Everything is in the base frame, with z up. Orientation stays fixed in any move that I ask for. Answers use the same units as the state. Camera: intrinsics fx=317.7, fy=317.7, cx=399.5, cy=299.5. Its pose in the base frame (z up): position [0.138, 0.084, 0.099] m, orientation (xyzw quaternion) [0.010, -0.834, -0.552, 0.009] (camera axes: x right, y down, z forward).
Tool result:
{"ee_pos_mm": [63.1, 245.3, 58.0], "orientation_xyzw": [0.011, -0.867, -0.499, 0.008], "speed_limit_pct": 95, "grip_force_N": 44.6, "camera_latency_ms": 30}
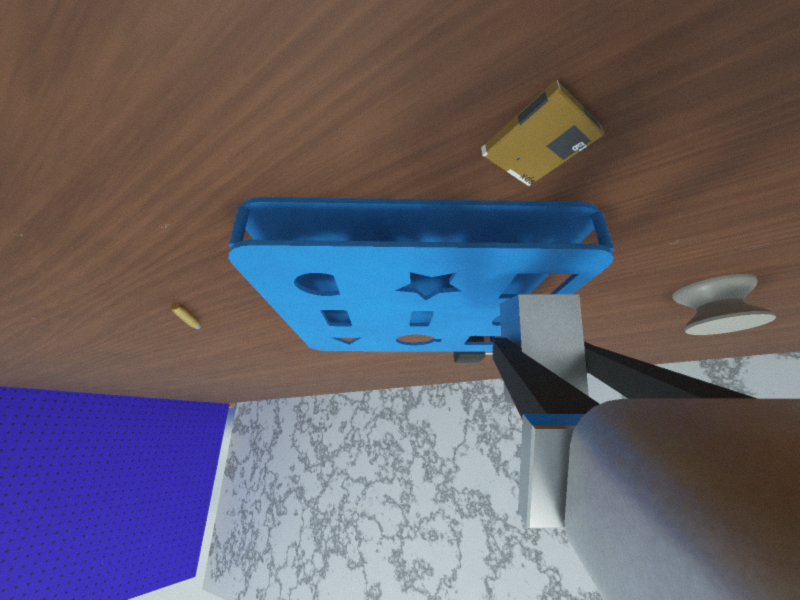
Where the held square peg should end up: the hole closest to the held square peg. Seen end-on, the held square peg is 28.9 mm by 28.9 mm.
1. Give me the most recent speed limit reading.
95%
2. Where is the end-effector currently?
[63.1, 245.3, 58.0]
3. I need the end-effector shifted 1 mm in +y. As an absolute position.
[63.1, 246.3, 58.0]
